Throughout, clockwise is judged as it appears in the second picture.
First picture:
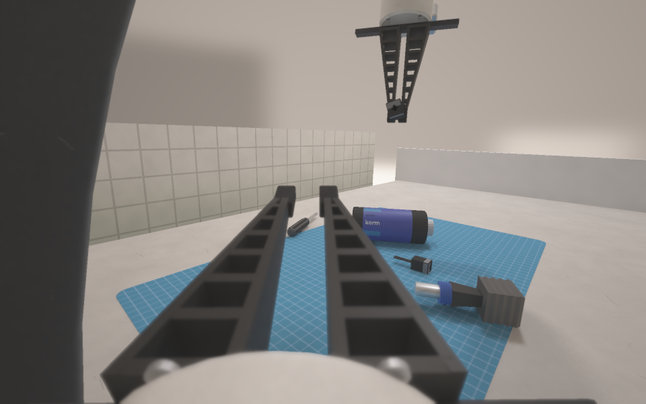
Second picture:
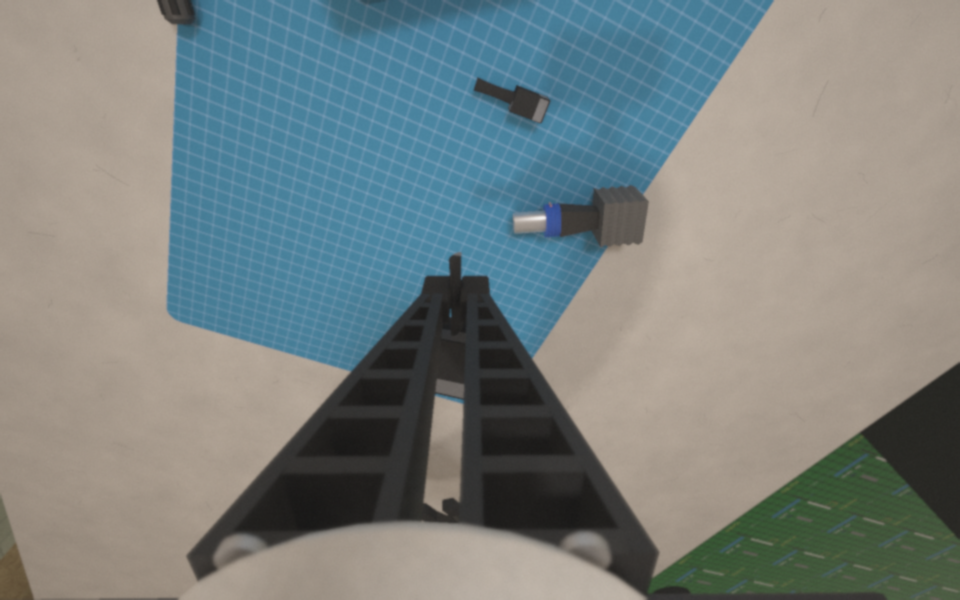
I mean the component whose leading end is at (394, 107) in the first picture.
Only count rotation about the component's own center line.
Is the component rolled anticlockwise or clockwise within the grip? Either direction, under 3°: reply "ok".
clockwise
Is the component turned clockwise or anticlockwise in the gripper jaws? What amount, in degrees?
clockwise, 19°
